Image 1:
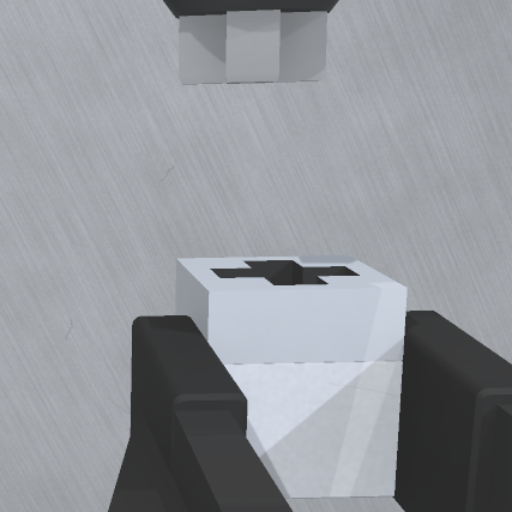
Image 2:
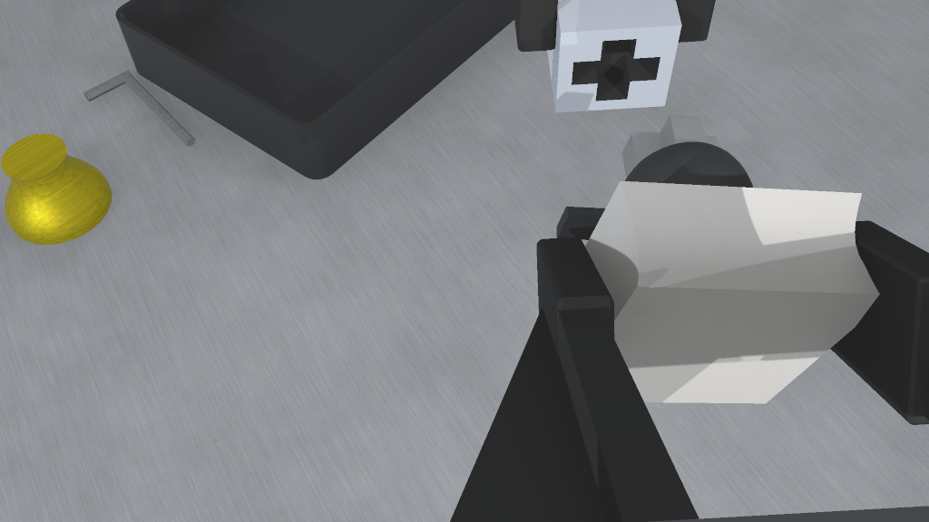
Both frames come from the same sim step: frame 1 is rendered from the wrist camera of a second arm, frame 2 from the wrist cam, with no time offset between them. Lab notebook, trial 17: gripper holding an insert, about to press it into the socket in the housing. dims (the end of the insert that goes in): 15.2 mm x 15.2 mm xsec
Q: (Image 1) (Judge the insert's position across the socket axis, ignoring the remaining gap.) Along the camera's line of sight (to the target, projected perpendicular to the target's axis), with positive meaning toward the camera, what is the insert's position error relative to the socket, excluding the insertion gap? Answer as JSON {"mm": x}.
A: {"mm": 6.4}
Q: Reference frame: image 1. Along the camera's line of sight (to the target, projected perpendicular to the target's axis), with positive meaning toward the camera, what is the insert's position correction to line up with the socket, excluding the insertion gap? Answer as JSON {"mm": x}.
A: {"mm": -6.4}
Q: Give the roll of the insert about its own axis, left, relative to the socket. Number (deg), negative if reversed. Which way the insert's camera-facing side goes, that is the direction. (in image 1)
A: +11.4
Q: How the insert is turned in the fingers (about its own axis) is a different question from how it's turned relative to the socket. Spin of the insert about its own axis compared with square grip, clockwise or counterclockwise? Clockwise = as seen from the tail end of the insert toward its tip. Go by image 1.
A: Clockwise
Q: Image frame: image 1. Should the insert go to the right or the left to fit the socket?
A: It should go to the right.
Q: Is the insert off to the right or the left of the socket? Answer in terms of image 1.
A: It's off to the left.
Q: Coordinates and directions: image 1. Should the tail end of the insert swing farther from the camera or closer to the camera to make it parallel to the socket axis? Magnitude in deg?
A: 2.6 degrees closer
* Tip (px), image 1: (250, 82)
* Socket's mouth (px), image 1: (283, 272)
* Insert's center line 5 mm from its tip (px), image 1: (251, 35)
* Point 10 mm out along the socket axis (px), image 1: (287, 185)
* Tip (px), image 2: (669, 142)
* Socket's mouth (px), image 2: (615, 71)
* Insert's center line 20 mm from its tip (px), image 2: (688, 243)
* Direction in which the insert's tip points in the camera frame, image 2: [-0.06, -0.87, 0.49]
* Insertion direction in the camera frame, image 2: [-0.05, -0.84, 0.53]
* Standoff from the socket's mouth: 21.8 mm
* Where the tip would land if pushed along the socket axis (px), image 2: (649, 49)
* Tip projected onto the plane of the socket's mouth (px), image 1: (244, 281)
